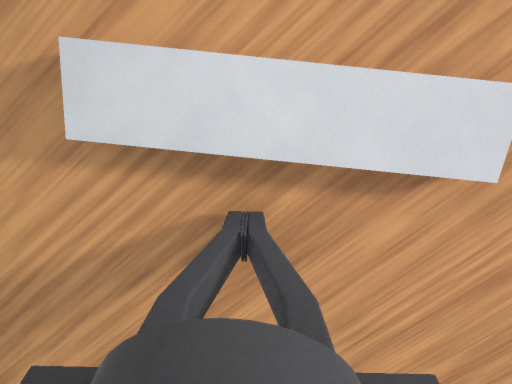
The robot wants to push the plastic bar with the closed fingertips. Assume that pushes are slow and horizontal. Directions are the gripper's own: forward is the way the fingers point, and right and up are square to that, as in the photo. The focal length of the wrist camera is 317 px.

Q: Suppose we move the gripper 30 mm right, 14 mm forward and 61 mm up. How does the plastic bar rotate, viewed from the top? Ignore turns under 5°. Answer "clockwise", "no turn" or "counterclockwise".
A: counterclockwise

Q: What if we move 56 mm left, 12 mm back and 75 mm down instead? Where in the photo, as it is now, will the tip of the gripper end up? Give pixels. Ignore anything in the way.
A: (160, 331)

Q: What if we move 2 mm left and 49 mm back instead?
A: (234, 292)

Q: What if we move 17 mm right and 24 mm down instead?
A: (275, 257)
